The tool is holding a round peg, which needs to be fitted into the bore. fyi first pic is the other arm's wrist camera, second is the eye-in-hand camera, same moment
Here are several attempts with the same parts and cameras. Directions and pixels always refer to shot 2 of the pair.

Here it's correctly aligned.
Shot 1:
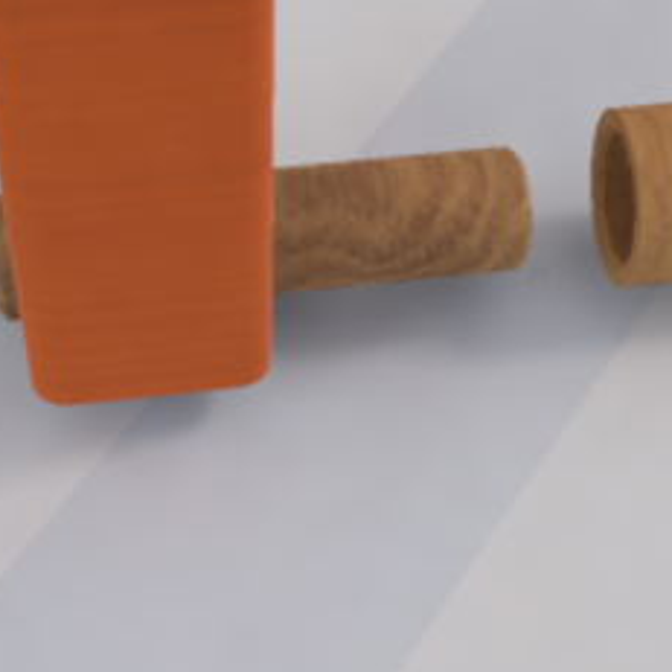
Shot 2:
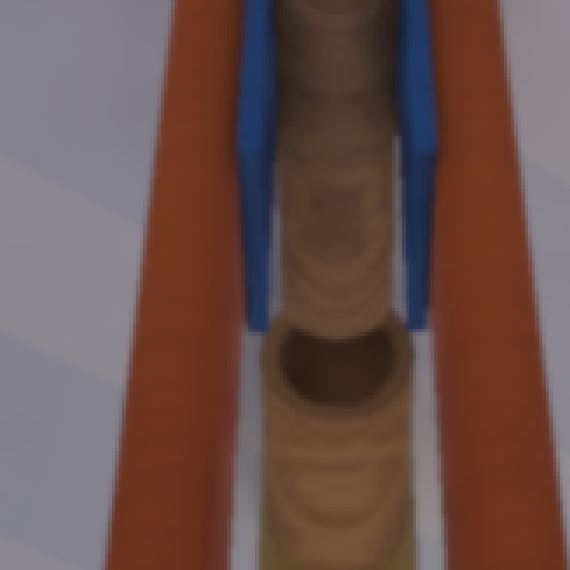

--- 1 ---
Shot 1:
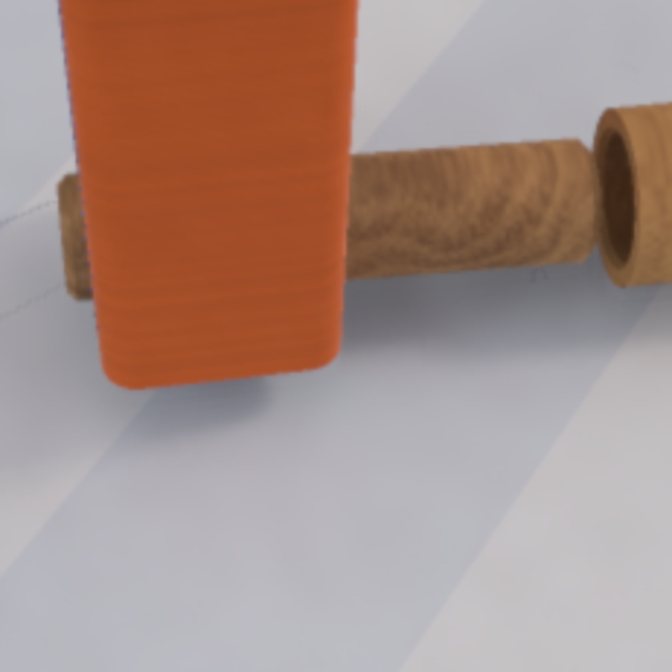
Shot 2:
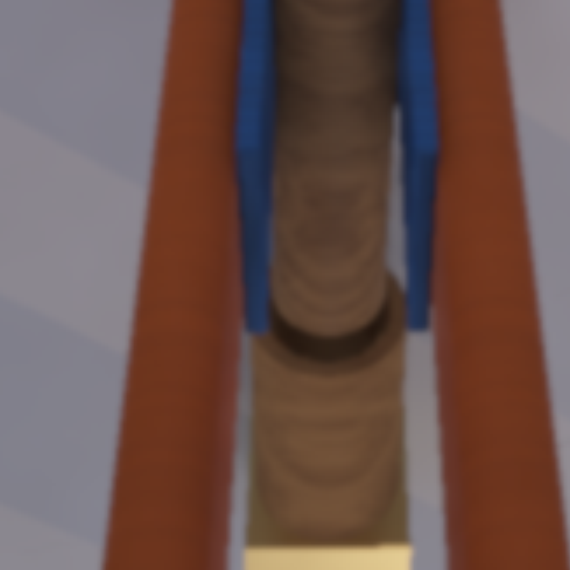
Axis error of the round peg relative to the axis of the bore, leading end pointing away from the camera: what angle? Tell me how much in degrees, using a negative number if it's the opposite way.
1
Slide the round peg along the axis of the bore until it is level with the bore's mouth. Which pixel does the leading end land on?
(328, 310)

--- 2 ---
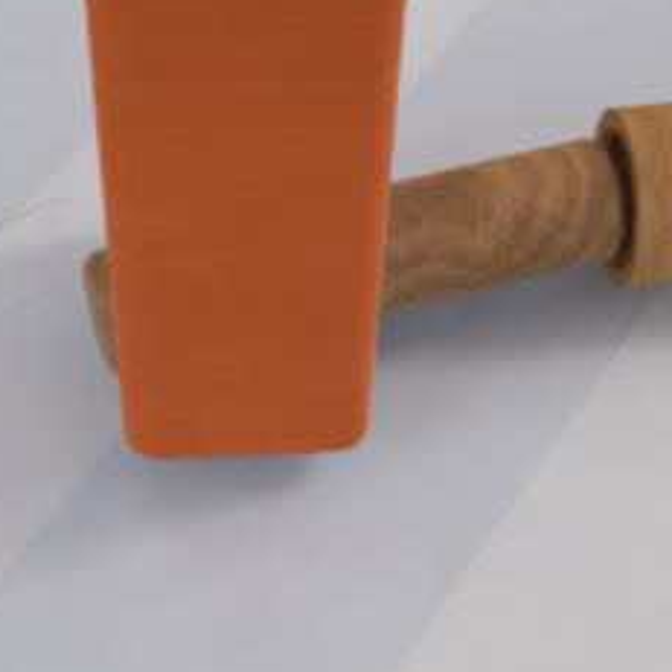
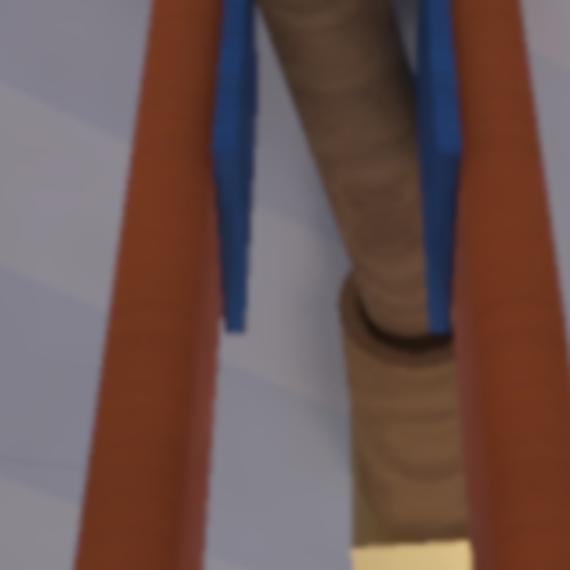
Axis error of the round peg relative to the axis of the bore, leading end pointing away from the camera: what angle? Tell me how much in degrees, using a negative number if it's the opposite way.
-1
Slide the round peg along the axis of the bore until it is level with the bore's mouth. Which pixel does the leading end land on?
(421, 299)

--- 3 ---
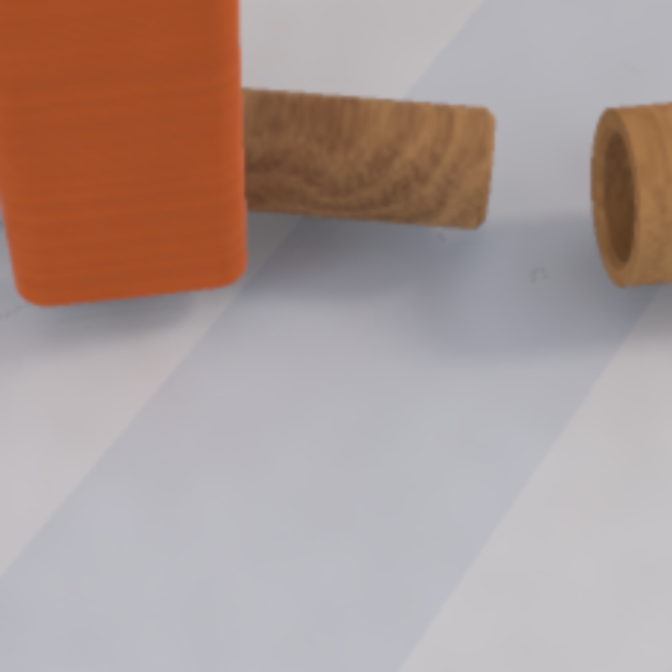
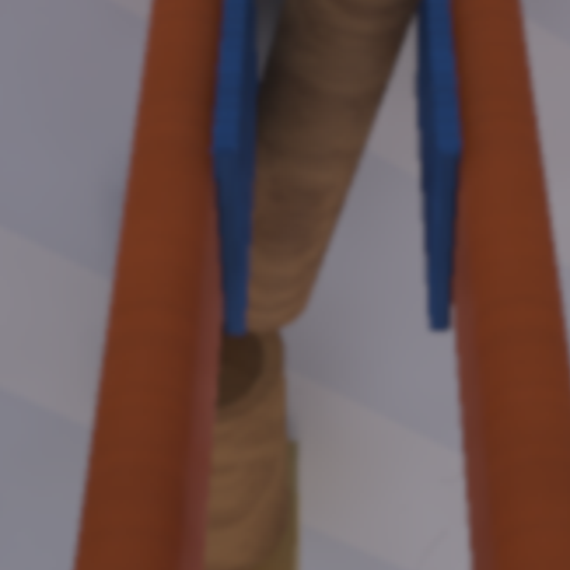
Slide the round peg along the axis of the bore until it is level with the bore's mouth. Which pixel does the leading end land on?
(257, 353)

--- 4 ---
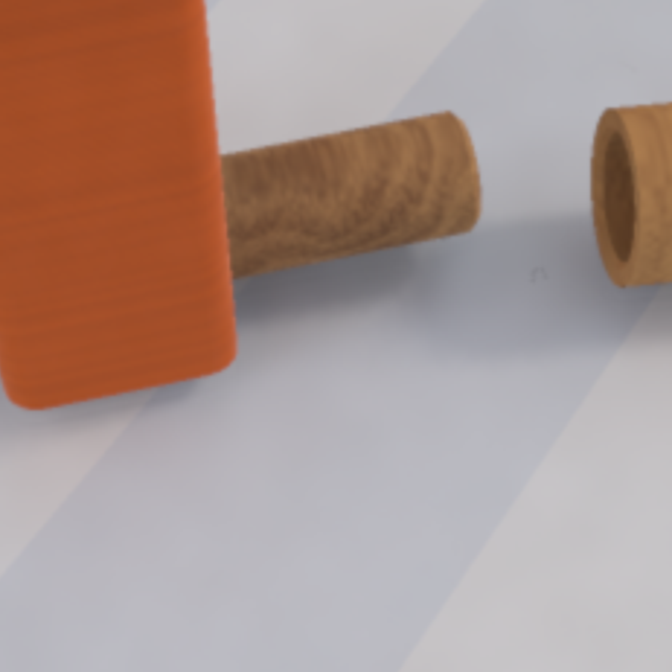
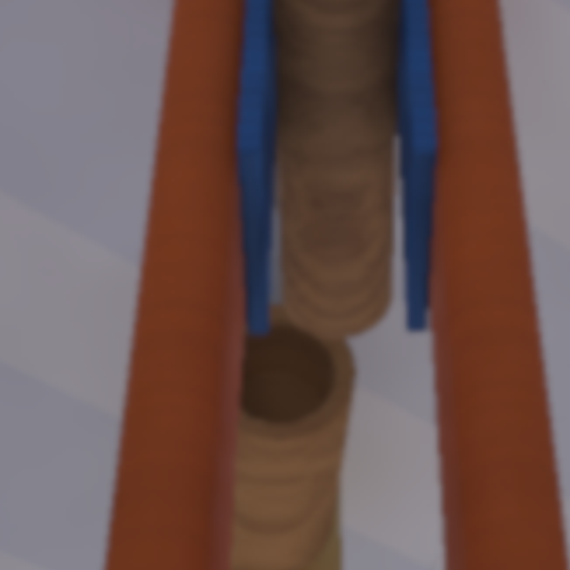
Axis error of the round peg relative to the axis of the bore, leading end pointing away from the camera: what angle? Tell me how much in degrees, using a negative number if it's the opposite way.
-3
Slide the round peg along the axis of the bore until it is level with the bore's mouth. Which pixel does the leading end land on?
(327, 370)

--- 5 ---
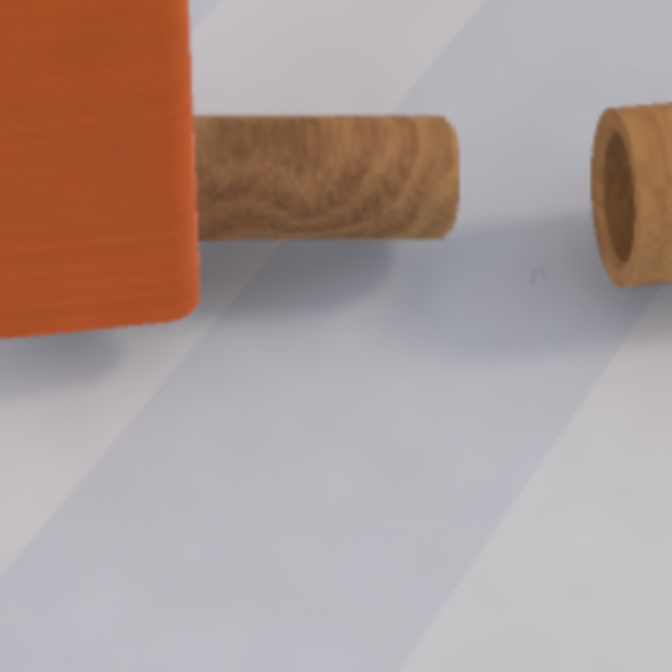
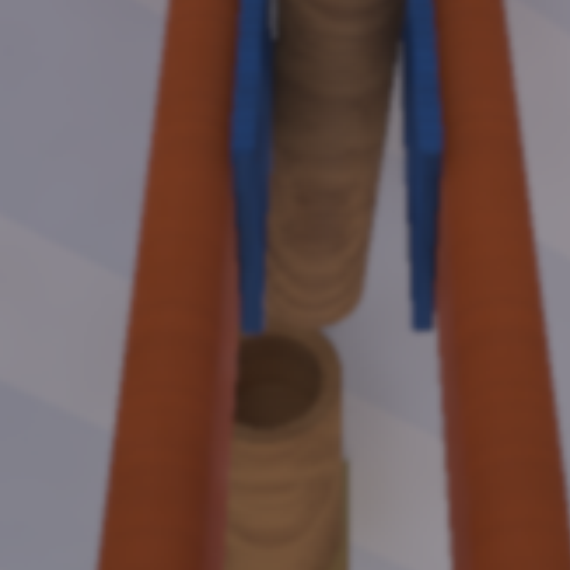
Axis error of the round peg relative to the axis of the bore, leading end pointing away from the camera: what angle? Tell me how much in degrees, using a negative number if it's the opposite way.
3
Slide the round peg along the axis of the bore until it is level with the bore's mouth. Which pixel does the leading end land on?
(310, 374)
